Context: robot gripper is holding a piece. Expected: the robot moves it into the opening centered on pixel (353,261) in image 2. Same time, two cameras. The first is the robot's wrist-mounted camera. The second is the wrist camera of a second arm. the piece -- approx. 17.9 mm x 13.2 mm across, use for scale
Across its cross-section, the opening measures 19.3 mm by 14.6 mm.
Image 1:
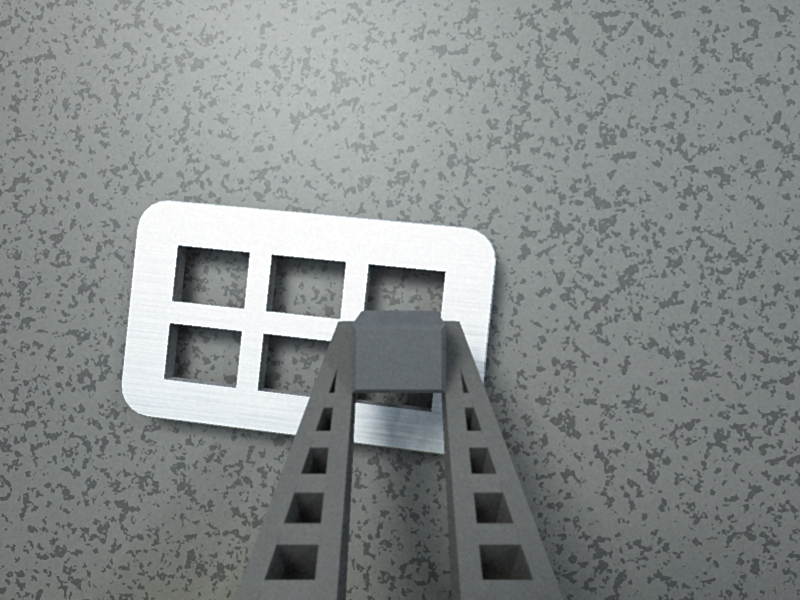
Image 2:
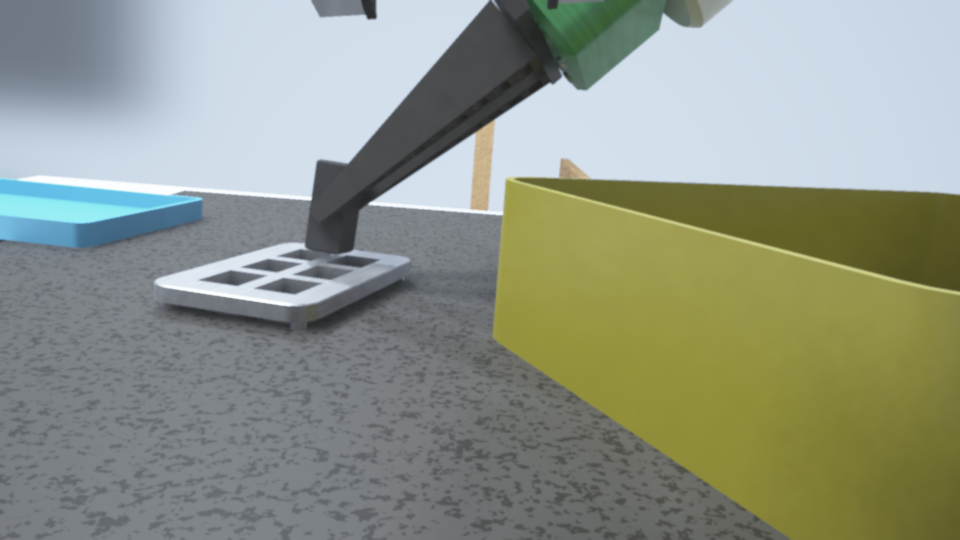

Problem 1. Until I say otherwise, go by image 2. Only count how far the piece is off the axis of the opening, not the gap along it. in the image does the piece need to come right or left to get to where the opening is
right
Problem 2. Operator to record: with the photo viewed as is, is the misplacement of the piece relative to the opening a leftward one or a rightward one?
Leftward
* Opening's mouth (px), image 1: (395, 377)
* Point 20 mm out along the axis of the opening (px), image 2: (356, 208)
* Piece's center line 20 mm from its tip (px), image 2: (336, 198)
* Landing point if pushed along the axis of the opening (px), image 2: (328, 257)
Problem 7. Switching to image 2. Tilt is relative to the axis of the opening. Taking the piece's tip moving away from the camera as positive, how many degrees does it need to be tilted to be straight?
4°
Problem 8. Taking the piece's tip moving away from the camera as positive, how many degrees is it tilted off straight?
-4°
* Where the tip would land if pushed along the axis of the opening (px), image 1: (399, 336)
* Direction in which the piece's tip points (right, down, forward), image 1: [0.00, -0.06, 1.00]
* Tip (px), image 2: (329, 250)
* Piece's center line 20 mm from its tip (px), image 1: (398, 349)
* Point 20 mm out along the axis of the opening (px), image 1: (385, 388)
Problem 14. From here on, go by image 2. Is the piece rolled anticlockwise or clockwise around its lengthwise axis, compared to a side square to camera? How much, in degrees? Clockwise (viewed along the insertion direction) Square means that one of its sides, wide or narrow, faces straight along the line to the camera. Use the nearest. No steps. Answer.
19° clockwise
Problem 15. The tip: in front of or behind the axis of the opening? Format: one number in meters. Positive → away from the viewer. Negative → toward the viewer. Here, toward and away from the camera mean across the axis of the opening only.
+0.0043
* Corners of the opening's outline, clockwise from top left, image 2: (324, 262), (346, 255), (381, 259), (360, 267)
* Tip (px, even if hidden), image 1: (398, 337)
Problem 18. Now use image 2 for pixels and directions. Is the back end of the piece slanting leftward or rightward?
It slants rightward.
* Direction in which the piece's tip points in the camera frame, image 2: [-0.16, 0.98, 0.11]
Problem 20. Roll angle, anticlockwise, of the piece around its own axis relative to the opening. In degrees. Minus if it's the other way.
+6
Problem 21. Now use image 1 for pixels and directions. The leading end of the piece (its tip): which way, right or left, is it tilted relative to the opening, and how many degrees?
Left, 6°
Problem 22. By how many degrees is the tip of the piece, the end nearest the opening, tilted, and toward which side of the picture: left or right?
6° to the left
